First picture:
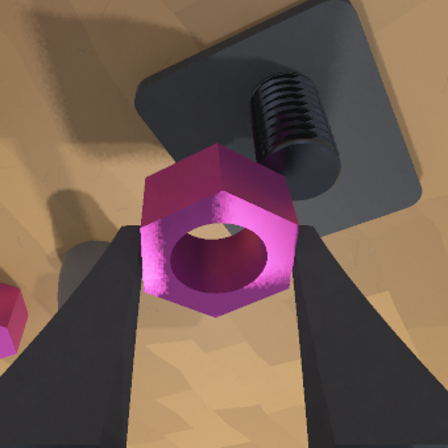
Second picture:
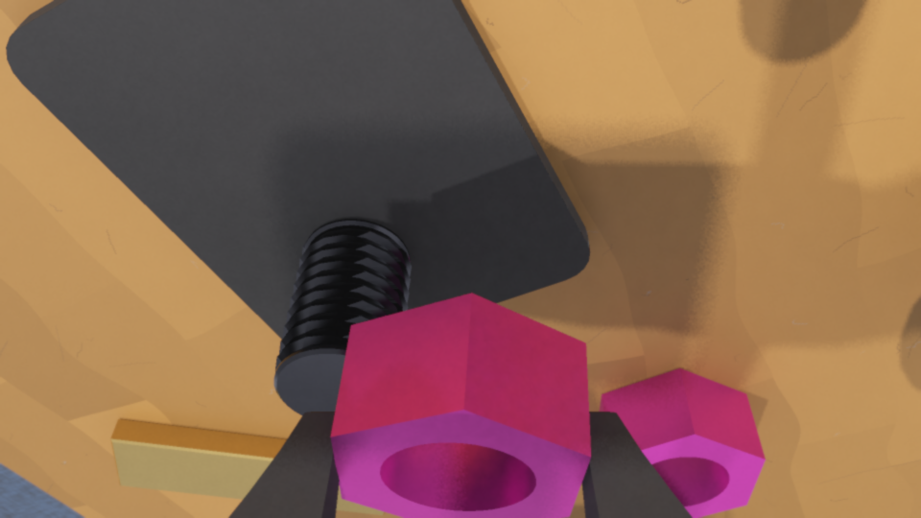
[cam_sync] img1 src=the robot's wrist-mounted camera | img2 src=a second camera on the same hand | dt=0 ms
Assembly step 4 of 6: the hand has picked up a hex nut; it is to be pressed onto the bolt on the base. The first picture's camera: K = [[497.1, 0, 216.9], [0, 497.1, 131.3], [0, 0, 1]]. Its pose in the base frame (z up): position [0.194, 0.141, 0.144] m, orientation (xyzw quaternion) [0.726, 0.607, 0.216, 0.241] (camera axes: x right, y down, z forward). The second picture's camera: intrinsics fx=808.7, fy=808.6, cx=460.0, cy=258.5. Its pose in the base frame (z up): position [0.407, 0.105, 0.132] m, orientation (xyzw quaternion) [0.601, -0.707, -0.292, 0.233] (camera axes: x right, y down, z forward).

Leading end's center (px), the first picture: x=214, y=207
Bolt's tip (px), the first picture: x=300, y=173
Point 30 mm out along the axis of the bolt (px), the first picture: x=320, y=261
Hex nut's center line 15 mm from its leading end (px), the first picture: x=217, y=244
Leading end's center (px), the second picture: x=465, y=369
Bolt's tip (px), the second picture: x=335, y=391
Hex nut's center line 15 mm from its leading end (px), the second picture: x=460, y=448
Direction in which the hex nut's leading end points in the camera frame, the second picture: [0.06, -0.77, 0.64]
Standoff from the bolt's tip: 2.6 mm
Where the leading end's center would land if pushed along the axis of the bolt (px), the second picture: x=465, y=357
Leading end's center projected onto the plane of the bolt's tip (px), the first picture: x=214, y=201
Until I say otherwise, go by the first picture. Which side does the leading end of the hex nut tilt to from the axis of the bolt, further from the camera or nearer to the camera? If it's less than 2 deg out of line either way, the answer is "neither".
Further
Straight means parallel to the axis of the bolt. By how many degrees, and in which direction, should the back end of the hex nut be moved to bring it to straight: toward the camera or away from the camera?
6°, away from the camera
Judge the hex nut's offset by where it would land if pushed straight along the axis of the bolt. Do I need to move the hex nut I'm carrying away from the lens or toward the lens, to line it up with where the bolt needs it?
I need to move it toward the lens.
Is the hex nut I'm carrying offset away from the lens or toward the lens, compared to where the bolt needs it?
It's offset away from the lens.
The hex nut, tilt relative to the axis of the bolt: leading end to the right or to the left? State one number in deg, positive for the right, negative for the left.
-3
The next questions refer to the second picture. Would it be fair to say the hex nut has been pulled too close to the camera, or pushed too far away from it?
pulled
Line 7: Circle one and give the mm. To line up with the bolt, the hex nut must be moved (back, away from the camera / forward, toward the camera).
Back, away from the camera, 13.0 mm
